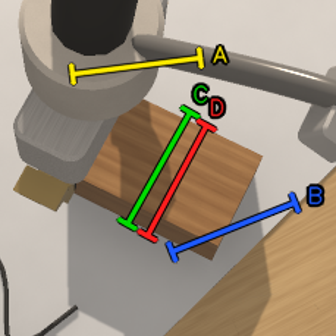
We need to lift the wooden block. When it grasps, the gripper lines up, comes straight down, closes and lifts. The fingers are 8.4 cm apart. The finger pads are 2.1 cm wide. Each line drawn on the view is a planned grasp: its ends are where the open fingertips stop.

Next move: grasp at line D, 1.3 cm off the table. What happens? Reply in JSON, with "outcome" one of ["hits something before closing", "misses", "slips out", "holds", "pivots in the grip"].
{"outcome": "holds"}
